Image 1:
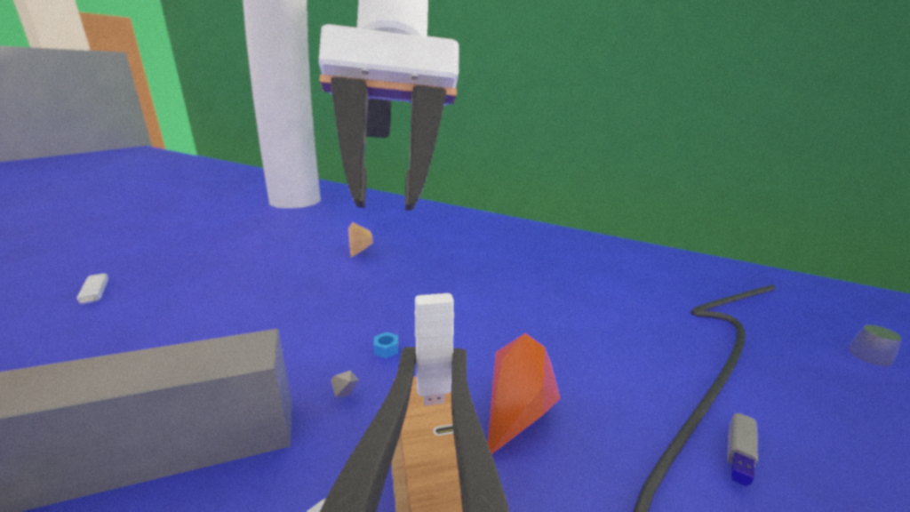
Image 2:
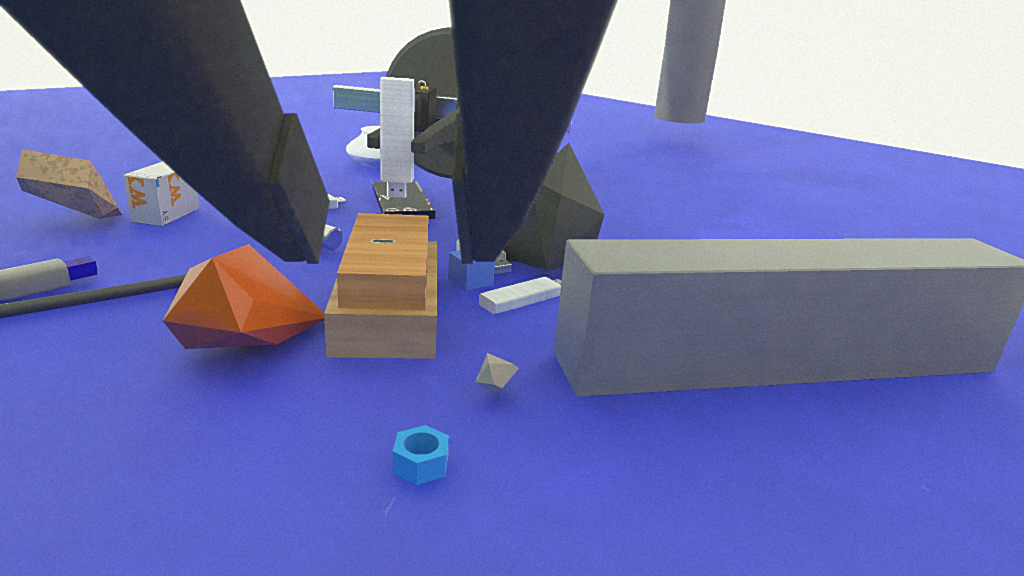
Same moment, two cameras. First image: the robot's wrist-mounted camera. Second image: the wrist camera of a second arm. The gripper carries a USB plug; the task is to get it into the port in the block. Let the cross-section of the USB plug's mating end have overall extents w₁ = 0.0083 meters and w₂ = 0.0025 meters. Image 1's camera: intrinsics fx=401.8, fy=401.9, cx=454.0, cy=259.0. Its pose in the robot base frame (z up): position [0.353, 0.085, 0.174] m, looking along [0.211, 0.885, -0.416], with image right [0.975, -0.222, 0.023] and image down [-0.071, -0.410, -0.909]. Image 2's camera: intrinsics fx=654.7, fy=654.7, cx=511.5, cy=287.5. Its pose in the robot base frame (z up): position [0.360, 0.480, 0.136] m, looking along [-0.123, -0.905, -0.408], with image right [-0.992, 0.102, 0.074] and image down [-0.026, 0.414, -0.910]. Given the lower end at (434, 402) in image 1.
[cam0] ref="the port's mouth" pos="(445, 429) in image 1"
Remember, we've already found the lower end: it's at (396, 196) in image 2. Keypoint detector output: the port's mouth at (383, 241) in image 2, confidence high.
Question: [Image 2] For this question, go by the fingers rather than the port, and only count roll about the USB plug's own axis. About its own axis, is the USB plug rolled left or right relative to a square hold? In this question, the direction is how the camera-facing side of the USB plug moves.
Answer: right
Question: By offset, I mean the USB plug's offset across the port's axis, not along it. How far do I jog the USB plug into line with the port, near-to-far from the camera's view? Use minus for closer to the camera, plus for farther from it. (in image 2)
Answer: -2.6 mm
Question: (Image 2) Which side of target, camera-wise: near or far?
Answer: Far.
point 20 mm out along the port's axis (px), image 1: (446, 394)
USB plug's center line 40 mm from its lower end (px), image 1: (434, 318)
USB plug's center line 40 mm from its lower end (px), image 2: (397, 100)
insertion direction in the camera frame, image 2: [-0.07, 0.91, 0.41]
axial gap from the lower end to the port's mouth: 19.3 mm
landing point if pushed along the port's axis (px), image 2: (396, 239)
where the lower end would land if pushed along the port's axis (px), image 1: (433, 437)
